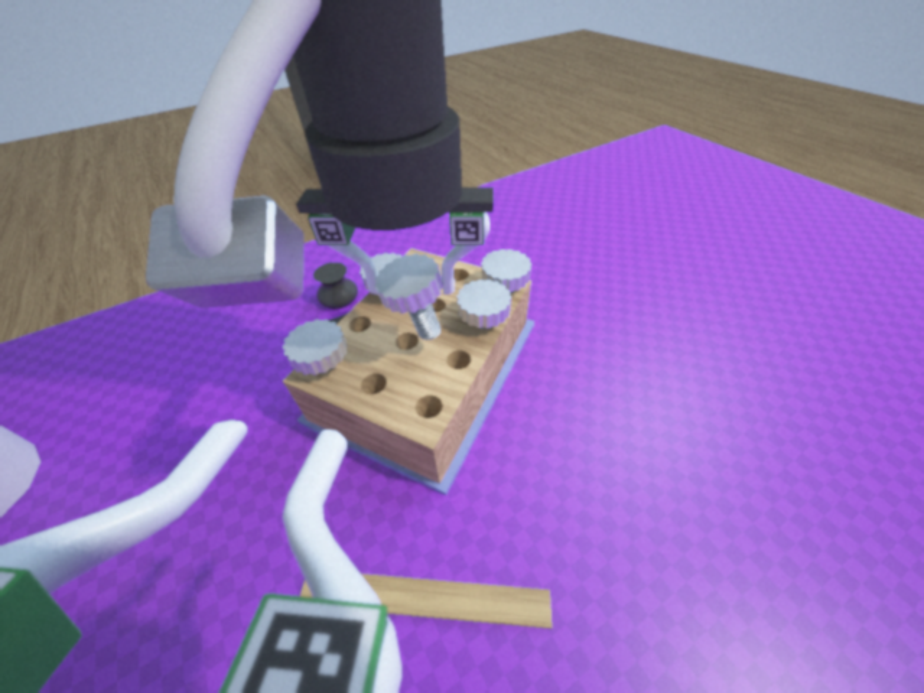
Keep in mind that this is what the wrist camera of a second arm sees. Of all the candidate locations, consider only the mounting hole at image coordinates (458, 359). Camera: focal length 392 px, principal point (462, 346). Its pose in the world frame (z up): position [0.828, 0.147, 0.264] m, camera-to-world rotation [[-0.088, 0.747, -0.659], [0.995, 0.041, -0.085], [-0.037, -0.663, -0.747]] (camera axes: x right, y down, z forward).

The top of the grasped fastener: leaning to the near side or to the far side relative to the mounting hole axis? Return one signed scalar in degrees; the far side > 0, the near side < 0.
-1
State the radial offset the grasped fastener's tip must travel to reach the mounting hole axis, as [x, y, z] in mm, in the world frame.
[7.4, 19.6, 0.0]
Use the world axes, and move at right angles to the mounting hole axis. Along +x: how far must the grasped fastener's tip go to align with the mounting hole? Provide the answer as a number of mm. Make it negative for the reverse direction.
7.4
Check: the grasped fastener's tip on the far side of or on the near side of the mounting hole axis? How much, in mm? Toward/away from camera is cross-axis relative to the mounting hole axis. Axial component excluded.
far side, 11.1 mm
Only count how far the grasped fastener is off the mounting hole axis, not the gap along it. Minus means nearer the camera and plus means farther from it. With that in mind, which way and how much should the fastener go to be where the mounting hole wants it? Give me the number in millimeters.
-11.1 mm
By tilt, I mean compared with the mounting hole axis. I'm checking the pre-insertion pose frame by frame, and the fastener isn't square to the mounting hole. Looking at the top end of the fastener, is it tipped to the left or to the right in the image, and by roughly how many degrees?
To the left, about 10°
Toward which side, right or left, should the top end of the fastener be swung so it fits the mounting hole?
right
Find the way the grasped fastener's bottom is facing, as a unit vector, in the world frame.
[-0.05, 0.17, -0.98]
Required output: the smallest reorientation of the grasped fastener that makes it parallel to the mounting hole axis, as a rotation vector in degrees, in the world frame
[-10, -3, 0]
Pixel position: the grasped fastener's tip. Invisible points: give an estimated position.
(429, 332)
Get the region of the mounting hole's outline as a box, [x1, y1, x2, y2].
[446, 350, 471, 369]
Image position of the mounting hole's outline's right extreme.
(471, 358)
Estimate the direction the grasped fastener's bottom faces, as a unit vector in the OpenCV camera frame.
[0.21, 0.62, 0.75]
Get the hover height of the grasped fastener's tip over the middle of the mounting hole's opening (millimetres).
18.9 mm
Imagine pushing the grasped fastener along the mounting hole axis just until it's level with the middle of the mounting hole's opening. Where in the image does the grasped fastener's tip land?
(432, 350)
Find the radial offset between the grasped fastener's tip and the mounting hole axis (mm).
21.0 mm
